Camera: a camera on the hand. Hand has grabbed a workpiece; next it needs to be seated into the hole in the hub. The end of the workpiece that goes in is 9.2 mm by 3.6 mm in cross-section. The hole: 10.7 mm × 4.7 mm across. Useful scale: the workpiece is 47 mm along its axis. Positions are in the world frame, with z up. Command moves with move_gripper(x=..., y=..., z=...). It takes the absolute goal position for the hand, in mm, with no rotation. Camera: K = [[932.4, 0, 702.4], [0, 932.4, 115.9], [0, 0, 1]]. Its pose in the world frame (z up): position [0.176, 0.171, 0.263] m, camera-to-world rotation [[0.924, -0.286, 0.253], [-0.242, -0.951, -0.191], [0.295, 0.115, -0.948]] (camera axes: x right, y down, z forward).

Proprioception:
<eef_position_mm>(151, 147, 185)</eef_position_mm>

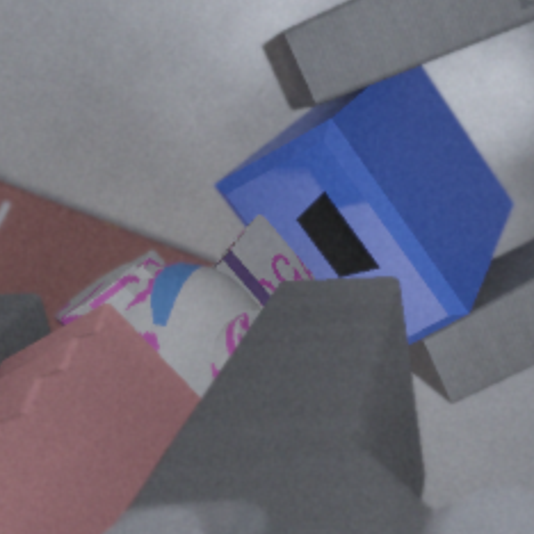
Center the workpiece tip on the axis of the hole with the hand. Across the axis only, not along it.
move_gripper(x=153, y=144, z=185)
